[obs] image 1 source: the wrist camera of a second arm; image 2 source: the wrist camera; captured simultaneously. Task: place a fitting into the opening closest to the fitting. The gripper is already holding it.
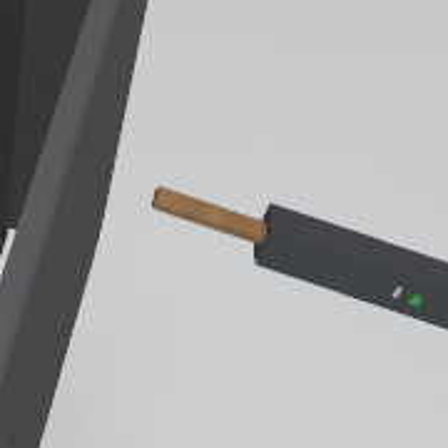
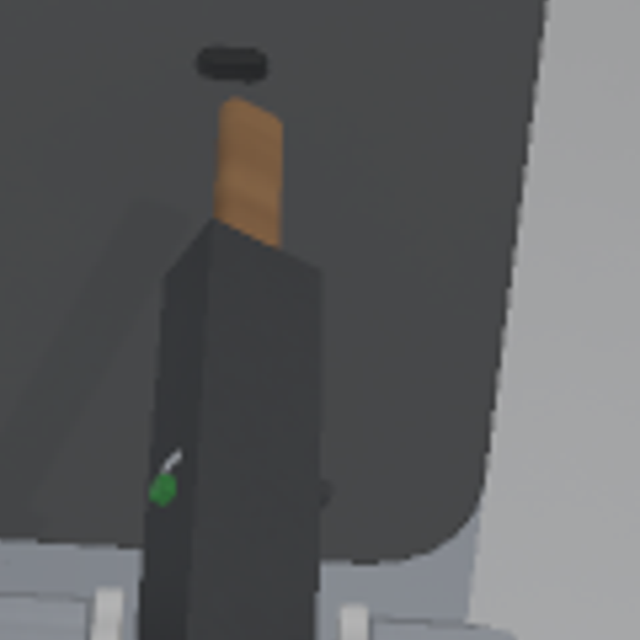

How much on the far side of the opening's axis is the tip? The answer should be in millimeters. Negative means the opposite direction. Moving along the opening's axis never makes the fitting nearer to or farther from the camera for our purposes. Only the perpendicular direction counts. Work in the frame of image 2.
-0.1

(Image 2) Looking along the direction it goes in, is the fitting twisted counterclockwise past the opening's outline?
No.

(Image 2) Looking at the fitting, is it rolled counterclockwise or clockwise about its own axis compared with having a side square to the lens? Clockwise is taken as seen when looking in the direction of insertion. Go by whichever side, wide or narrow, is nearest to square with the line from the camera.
Clockwise

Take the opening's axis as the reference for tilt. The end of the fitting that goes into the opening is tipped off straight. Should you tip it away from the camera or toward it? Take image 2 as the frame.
away

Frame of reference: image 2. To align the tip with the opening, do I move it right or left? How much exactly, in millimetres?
Left, 1.1 mm

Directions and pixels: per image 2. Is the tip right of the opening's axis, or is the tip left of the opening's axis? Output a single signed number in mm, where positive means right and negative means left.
+1.1

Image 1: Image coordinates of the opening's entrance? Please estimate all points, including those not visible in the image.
x=99, y=192

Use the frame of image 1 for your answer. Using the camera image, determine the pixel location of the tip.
x=155, y=197

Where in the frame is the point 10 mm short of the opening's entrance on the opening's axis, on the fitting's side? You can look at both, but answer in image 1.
x=187, y=214

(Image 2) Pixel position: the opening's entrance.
x=232, y=65

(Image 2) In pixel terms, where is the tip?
x=251, y=118

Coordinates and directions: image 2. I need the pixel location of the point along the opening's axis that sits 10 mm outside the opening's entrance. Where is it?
x=227, y=155

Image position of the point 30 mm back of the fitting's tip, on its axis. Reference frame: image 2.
x=231, y=527

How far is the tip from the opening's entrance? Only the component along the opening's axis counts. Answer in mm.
6.1 mm

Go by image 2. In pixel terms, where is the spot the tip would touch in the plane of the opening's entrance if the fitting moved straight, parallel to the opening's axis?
x=253, y=64

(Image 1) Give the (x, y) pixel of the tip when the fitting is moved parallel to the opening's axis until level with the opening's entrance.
x=101, y=184
